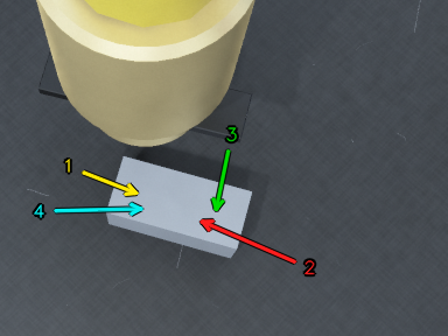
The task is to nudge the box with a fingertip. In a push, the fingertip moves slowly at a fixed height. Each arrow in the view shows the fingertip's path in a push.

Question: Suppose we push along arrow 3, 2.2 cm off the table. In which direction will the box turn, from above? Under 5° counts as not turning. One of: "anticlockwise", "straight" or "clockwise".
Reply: clockwise
